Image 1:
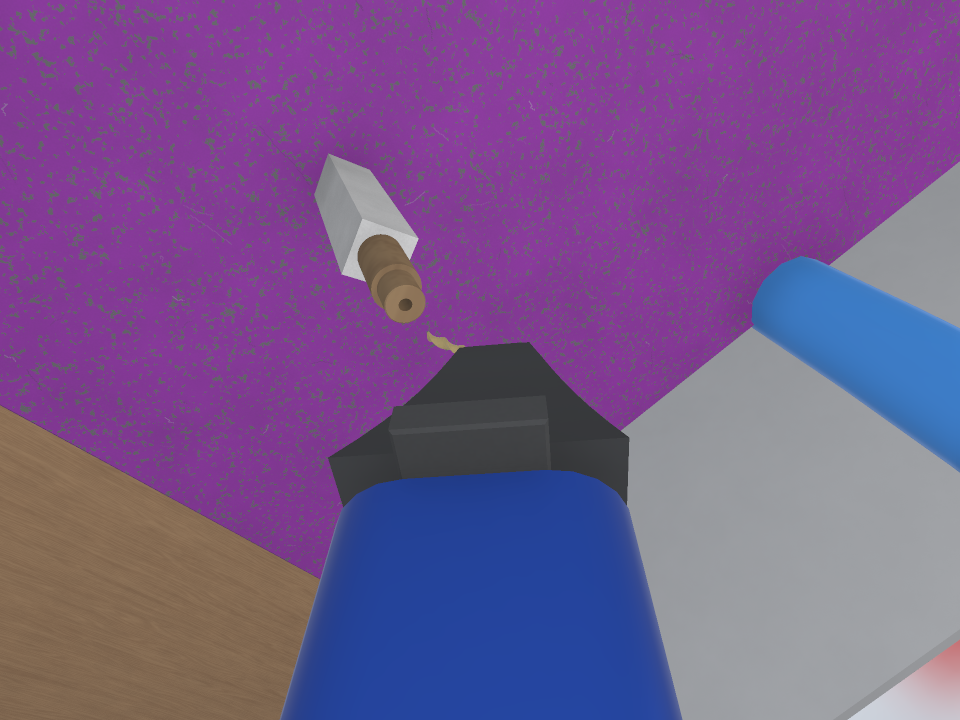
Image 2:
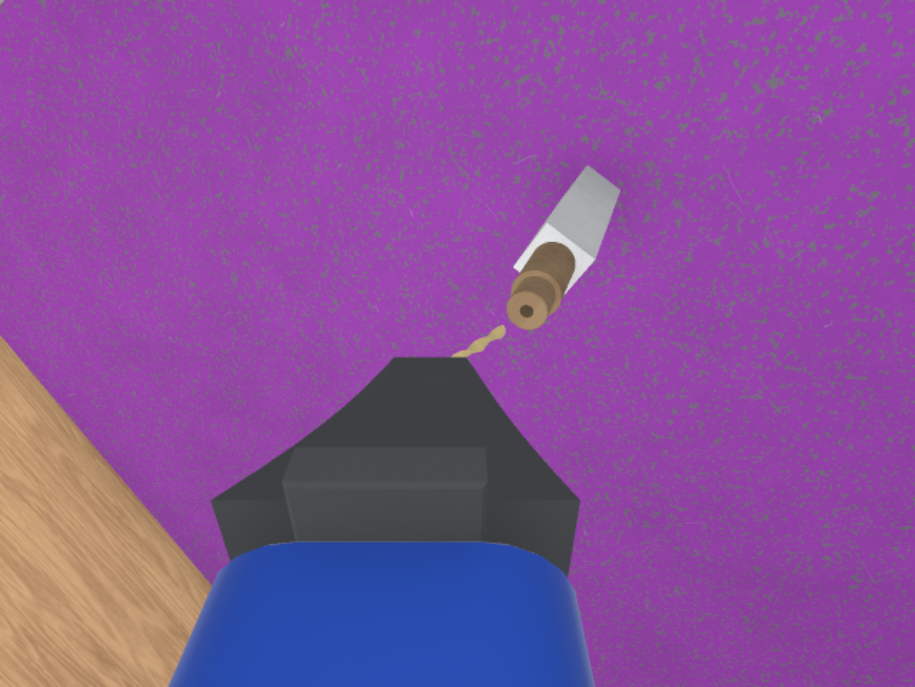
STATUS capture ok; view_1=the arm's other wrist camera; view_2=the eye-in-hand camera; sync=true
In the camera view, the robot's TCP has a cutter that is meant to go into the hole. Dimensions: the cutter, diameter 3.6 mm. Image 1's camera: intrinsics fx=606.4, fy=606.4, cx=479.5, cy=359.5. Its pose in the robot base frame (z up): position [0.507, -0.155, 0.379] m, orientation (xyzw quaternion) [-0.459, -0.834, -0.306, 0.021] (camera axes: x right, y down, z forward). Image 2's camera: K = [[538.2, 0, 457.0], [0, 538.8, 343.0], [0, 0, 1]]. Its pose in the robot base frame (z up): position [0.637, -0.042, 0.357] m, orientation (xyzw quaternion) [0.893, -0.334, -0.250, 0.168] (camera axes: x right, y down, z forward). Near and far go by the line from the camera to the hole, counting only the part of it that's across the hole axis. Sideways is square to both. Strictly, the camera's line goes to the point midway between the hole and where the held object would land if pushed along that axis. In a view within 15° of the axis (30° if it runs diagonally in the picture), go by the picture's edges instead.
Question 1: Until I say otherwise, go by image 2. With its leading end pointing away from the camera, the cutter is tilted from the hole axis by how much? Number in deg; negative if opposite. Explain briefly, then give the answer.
Leading end at (503,330)
10 mm back along its center line: (481,344)
If it were straight, that would be at (494,345)
The difference has a component of 6.4 px away from the camera
At about 2.9 px/mm, that's 6.4 / 2.9 = 2.2 mm
Its tail end leans asin(2.2 / 10) = 13° that way, so its leading end points towards the camera
Answer: -13

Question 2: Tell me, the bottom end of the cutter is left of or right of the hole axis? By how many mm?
3.5 mm left

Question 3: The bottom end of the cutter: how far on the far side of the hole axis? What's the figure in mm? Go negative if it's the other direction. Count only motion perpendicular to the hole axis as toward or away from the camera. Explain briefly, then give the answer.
Image 2: leading end at (503,330), hole at (526,311)
Image 1: leading end at (429,336), hole at (405,304)
Let g be the gap along the axis, d the offset away from image 2's camera, and s the offset to the right in image 2
s ≈ -3.5 mm
In image 2 it looks 8.2 mm out along the axis: 0.47 g + 0.88 d + 0.02 s = 8.2
In image 1 it looks 12.0 mm out along the axis: 0.47 g - 0.7 d - 0.54 s = 12.0
Solving: g = 19.8 mm, d = -1.2 mm
Answer: -1.2
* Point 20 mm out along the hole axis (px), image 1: (419,332)
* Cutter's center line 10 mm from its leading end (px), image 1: (449,345)
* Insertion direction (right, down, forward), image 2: [0.33, -0.47, 0.82]
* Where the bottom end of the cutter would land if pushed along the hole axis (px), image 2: (519,303)
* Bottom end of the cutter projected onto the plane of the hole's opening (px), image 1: (414,309)
